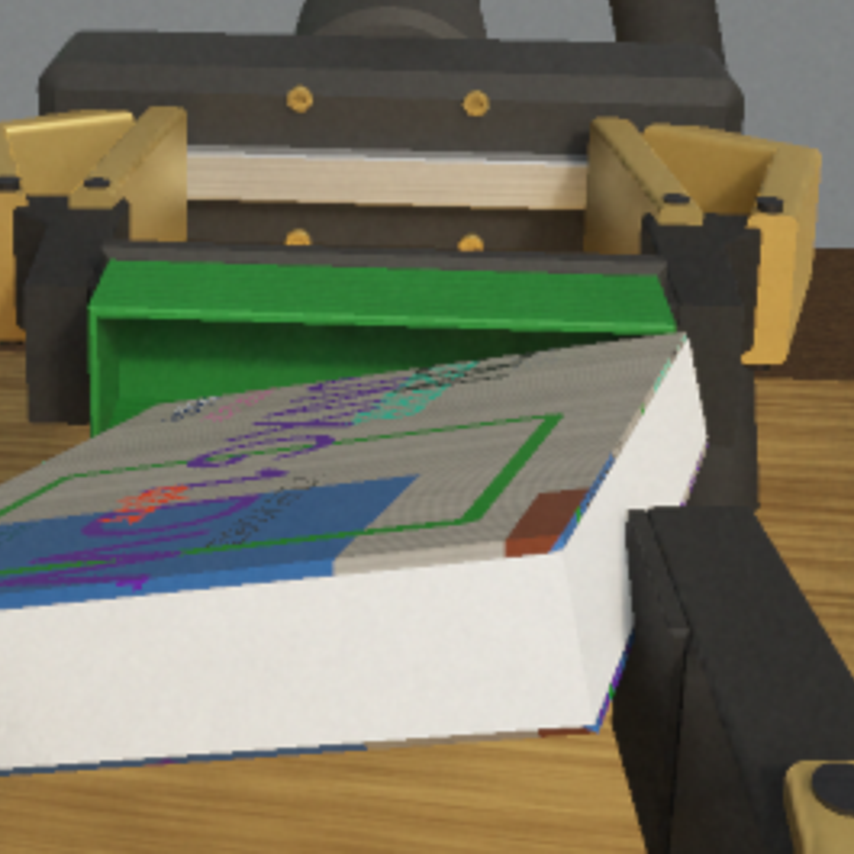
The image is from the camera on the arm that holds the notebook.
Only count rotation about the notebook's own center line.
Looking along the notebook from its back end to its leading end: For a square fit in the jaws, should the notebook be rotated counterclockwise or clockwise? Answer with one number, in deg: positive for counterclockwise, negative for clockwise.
-10.9
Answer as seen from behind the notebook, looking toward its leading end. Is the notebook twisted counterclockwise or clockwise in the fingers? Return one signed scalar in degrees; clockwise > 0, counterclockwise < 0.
-10.9
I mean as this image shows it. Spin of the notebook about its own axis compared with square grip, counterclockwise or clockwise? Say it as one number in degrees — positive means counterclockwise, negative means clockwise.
10.9
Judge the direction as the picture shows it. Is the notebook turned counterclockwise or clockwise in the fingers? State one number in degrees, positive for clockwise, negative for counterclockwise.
-10.9
